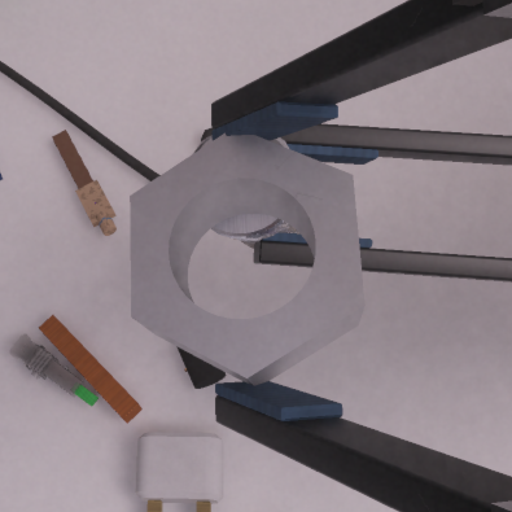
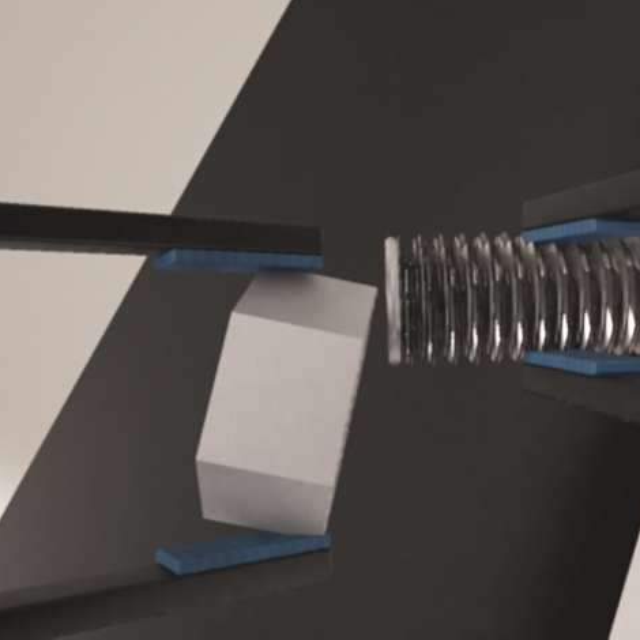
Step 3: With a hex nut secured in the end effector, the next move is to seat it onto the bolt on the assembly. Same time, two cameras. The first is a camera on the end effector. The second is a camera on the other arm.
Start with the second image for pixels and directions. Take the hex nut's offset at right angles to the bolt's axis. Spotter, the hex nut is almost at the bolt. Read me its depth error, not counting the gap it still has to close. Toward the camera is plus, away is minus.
+2.5 mm
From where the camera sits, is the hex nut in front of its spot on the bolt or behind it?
in front
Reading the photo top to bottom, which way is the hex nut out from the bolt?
Toward the bottom
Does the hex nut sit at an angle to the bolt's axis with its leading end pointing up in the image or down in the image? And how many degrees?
14 degrees down
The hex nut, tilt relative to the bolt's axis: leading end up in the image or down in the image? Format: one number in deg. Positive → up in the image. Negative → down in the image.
-14
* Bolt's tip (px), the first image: [240, 180]
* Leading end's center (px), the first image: [250, 274]
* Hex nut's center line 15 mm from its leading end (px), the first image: [243, 255]
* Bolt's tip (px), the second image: [387, 301]
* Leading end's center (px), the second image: [351, 411]
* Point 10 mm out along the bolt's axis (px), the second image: [330, 303]
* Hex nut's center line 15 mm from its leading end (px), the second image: [265, 394]
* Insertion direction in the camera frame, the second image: [1.00, -0.03, 0.07]
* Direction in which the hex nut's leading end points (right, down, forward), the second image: [0.98, 0.21, 0.06]
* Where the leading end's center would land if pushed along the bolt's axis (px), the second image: [390, 409]
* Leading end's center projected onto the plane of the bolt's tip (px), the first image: [253, 273]
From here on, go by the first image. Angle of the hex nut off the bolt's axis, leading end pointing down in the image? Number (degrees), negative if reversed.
14
